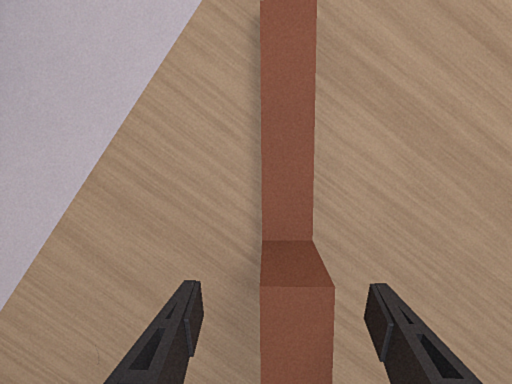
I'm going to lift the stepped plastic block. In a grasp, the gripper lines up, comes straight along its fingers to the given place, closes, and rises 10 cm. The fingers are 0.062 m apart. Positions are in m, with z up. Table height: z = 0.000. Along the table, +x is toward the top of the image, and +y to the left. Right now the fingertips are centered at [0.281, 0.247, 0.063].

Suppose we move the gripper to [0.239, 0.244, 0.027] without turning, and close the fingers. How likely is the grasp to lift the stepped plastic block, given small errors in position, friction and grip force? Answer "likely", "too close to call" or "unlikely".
likely
